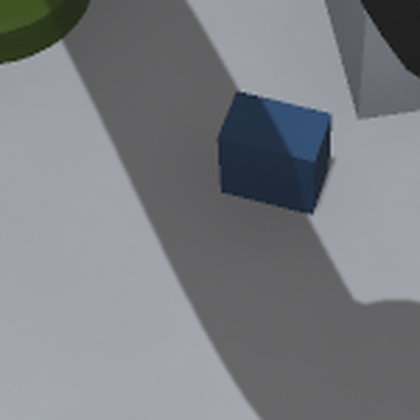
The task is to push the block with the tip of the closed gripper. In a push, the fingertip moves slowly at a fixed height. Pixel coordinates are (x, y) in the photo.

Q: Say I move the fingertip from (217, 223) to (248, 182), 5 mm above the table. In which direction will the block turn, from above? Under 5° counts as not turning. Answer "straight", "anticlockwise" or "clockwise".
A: clockwise
